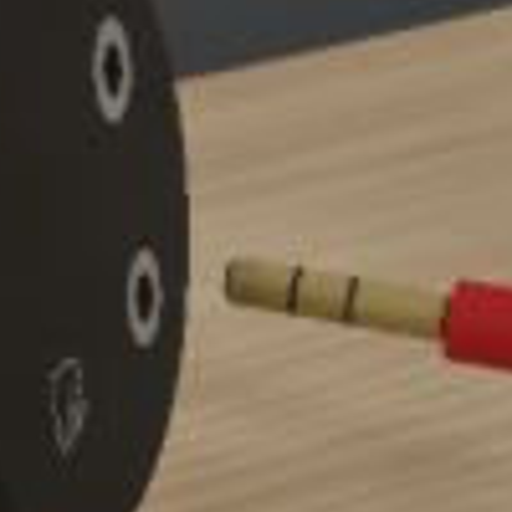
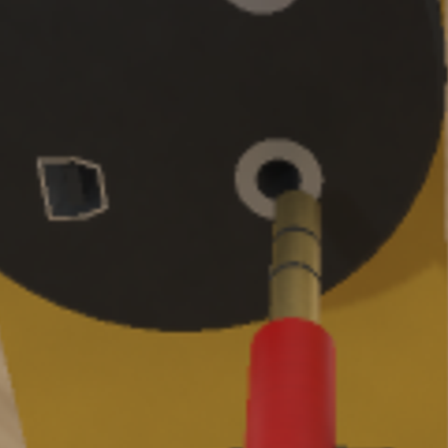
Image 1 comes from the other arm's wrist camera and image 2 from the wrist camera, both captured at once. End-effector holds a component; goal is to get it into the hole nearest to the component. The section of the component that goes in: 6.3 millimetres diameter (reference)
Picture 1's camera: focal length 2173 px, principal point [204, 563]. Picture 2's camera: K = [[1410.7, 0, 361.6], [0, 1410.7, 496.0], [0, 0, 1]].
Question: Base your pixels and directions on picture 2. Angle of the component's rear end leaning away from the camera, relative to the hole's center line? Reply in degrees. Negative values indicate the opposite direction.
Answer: 10

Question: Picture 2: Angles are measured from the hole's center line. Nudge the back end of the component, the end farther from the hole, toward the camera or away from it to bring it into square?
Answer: Toward the camera

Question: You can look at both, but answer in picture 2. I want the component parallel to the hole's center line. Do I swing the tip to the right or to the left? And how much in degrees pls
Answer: 1 degree right

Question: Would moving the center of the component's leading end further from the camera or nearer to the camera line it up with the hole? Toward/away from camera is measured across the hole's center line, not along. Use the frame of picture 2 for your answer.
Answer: further

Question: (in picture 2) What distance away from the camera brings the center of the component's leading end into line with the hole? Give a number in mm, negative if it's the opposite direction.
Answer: 2

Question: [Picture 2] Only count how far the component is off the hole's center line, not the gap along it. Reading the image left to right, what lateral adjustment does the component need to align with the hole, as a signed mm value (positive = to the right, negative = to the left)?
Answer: -3 mm

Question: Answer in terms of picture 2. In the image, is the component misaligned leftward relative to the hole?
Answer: No
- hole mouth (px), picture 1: [144, 297]
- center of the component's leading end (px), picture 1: [228, 279]
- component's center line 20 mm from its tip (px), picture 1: [376, 305]
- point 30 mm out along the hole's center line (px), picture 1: [365, 300]
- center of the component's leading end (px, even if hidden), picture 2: [296, 204]
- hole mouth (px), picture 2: [278, 180]
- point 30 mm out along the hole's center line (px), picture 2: [269, 282]
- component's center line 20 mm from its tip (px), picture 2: [294, 298]
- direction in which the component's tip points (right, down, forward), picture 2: [-0.01, -0.75, 0.66]
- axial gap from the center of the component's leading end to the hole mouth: 11 mm
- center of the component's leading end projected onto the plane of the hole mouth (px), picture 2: [299, 170]
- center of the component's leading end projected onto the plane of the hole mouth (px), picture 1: [150, 278]
